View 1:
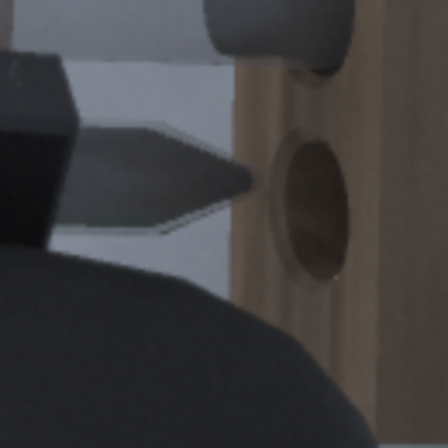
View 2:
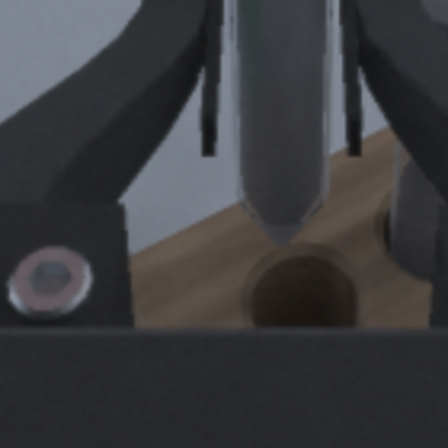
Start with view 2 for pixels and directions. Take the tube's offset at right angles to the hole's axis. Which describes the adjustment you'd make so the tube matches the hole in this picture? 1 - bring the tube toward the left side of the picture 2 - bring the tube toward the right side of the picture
2
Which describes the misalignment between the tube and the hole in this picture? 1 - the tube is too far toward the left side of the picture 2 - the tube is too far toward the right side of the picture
1
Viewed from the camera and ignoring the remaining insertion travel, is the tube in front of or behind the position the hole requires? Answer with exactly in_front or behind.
behind
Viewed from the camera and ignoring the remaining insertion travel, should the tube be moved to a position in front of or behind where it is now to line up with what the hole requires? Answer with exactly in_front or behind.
in_front
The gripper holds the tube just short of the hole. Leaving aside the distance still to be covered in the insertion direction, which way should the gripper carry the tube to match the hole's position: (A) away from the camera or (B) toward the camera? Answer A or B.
B
